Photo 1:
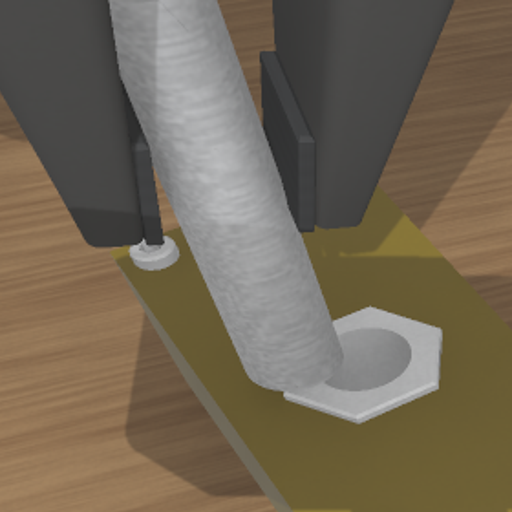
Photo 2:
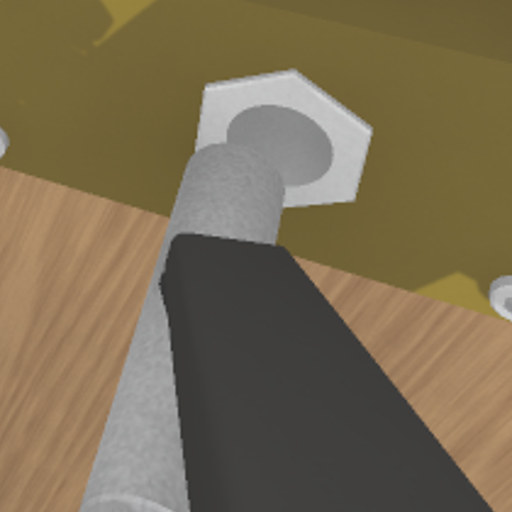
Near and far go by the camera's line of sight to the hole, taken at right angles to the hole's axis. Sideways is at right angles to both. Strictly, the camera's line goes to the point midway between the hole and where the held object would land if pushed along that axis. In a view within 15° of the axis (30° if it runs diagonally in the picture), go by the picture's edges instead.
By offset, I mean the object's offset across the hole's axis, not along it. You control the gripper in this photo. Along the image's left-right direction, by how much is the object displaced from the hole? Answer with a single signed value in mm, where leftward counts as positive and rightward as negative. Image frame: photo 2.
+5 mm
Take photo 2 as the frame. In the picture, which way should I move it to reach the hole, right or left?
right
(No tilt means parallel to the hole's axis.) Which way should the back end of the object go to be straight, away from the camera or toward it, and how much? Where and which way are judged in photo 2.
Away from the camera, 3.2 degrees.
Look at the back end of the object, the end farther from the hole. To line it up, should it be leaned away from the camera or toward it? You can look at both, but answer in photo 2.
Away
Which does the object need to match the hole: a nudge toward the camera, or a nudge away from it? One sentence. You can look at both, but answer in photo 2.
It needs a nudge toward the camera.
